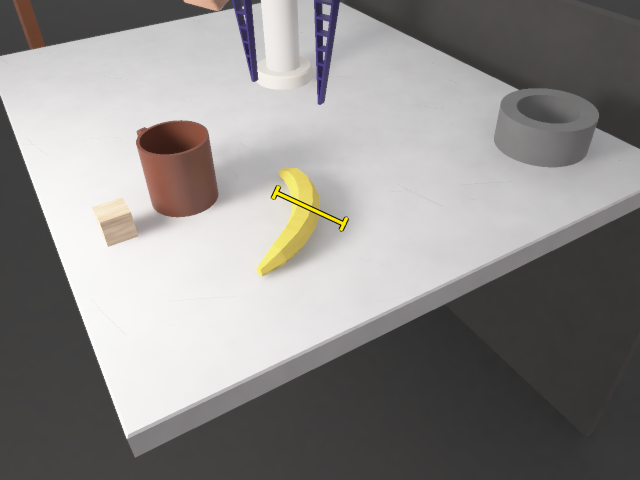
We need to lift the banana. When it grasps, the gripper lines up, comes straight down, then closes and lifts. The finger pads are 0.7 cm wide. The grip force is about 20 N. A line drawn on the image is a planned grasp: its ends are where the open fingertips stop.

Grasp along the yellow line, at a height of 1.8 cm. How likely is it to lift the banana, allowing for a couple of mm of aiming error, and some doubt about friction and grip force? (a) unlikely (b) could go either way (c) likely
a
